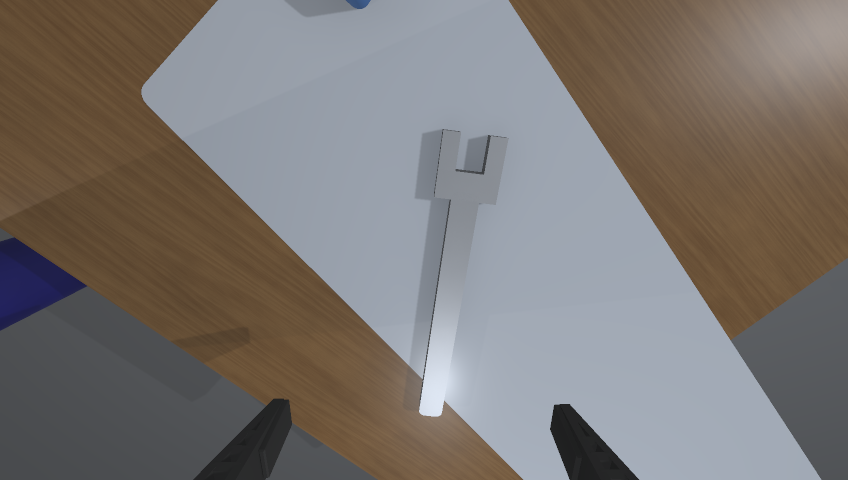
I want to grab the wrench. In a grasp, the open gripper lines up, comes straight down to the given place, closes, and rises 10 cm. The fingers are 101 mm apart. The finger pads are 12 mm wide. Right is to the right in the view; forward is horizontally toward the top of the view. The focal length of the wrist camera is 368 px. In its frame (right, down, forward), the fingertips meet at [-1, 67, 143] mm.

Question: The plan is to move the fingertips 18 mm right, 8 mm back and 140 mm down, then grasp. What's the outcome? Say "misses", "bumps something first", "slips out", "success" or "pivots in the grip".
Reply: success
